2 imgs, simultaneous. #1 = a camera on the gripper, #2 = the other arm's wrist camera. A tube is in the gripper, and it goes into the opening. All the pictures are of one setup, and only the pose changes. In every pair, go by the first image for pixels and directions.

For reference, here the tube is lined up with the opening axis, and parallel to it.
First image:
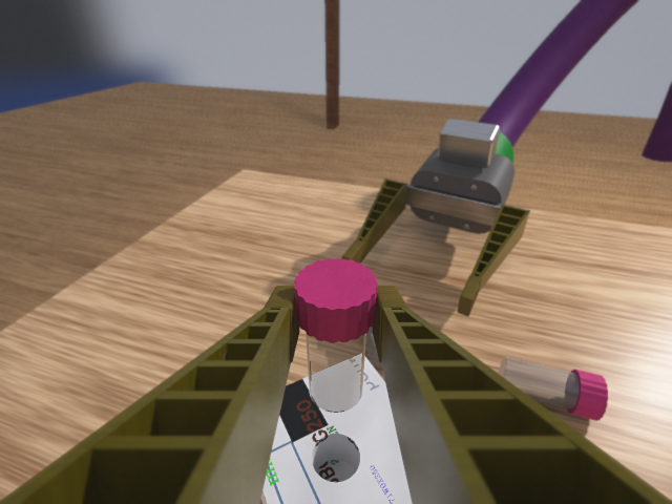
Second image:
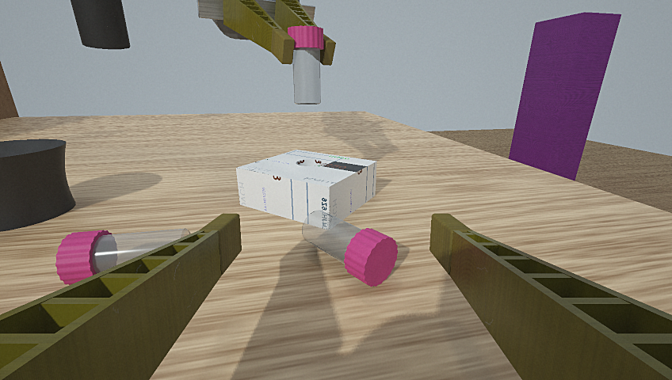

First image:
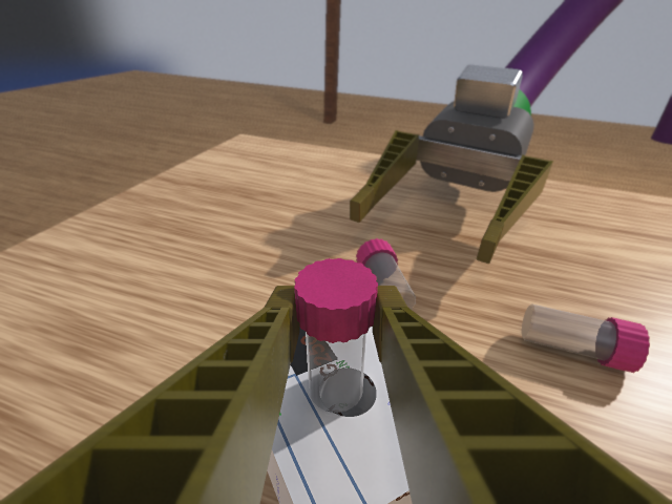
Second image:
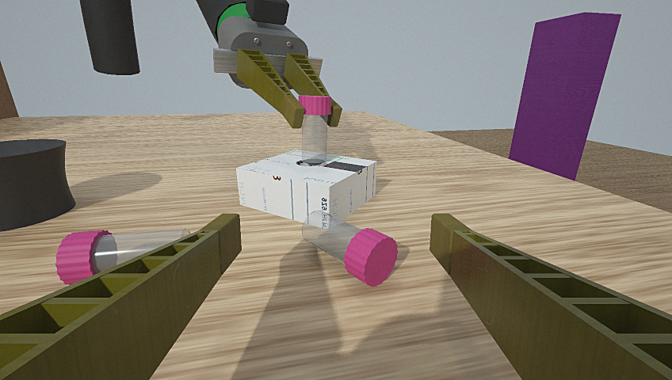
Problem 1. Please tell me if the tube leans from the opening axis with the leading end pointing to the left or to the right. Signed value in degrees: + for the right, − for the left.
+2.2
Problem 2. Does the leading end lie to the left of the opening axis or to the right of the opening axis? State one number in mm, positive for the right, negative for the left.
-4.8
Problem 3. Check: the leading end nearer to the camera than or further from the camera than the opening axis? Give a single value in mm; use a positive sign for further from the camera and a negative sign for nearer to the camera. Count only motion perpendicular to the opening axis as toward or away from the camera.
-0.4
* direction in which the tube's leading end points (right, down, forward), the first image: [0.00, 0.84, 0.55]
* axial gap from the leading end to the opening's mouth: 0.5 mm
